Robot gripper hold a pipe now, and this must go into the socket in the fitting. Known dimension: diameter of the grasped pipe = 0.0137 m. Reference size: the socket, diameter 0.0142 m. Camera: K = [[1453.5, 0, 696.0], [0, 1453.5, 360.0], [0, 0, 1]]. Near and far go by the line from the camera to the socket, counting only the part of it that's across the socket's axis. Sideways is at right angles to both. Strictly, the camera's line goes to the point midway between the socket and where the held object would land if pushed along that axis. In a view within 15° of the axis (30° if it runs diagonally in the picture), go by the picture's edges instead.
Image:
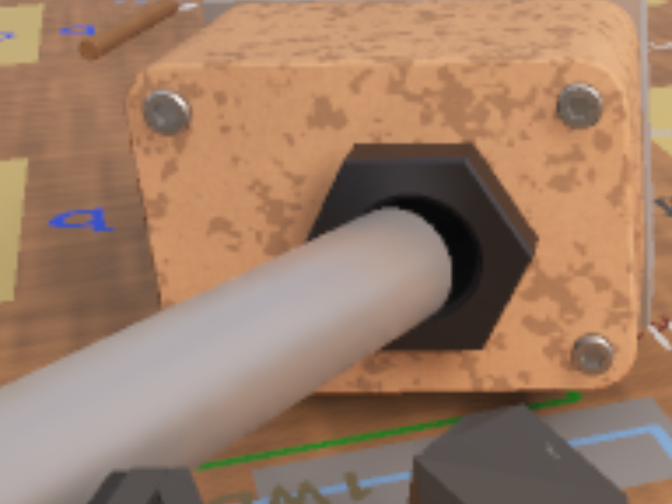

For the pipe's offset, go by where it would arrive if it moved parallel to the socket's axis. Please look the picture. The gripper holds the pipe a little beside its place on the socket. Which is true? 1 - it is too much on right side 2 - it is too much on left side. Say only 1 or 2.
2

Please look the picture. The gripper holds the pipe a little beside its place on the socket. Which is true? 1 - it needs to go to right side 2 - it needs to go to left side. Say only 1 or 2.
1

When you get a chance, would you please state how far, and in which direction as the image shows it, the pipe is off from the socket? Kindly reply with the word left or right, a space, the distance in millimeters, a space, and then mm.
left 1.4 mm

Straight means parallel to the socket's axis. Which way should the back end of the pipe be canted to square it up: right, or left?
It should be canted right.

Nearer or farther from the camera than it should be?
farther

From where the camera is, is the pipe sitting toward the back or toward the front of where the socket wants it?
back
